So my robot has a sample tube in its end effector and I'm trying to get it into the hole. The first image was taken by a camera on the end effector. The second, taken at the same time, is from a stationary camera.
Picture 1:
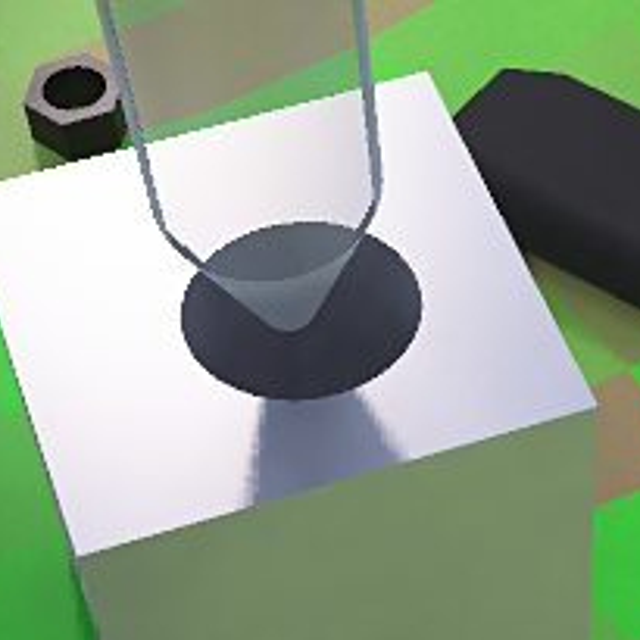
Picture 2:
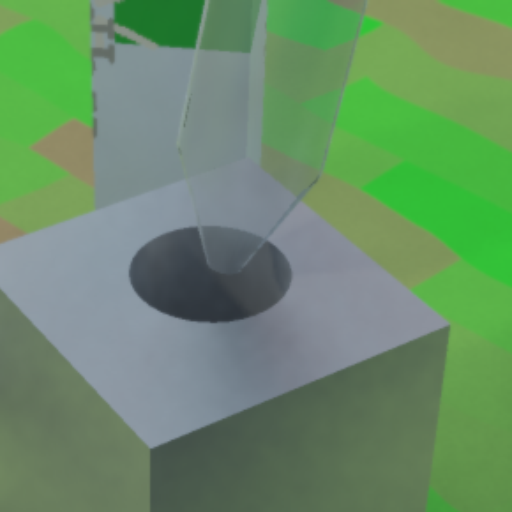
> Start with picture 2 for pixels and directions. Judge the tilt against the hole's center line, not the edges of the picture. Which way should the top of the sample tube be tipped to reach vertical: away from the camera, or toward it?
toward
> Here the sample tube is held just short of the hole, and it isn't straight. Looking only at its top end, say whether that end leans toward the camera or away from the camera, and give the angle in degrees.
Away from the camera, 3°
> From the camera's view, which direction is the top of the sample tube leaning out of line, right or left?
Right
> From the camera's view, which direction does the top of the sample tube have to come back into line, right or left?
Left
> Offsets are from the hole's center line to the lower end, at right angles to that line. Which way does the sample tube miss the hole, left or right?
right
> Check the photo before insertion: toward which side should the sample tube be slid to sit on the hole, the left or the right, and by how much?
The left, 1.5 mm
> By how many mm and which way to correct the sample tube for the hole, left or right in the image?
1.5 mm left
